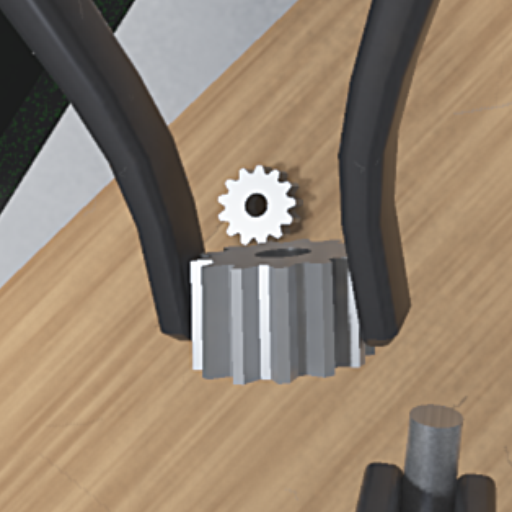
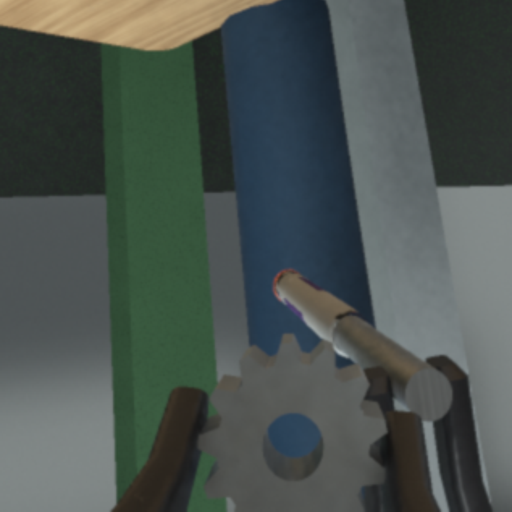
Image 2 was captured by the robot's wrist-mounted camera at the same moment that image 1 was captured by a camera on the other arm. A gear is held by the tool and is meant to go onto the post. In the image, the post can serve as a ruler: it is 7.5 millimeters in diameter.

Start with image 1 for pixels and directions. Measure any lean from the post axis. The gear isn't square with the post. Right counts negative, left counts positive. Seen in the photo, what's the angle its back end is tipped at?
8.1°

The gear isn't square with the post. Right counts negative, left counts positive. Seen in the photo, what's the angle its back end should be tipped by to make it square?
-8.1°

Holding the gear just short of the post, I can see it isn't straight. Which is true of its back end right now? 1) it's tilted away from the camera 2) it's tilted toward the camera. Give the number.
1

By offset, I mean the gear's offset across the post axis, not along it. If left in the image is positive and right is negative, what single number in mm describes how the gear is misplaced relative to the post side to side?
+21.5 mm

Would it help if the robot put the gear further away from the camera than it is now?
No

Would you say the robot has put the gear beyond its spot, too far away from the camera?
Yes

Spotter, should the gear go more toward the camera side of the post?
Yes
